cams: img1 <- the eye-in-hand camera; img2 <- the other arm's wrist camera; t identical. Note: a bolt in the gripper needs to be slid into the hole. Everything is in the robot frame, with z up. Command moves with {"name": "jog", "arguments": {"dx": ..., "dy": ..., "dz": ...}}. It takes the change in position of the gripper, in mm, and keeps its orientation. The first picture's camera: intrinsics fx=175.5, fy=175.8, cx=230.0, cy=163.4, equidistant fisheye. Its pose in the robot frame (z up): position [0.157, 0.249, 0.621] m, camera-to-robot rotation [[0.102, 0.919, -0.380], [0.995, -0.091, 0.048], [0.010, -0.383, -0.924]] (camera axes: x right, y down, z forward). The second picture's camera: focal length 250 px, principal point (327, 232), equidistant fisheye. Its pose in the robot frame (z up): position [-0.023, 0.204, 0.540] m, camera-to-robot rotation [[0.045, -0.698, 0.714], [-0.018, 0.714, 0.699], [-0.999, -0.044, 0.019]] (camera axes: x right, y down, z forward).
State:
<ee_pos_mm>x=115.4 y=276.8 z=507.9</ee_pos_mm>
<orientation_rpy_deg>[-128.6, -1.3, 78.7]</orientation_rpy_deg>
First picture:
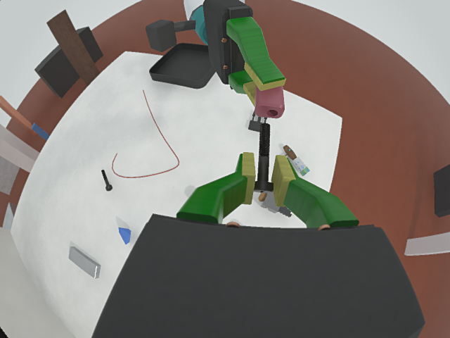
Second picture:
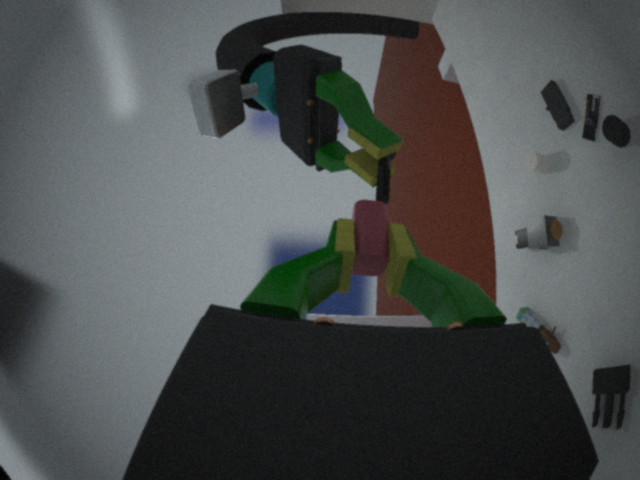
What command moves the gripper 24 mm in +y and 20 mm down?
{"name": "jog", "arguments": {"dx": 0.0, "dy": 24.0, "dz": -20.0}}
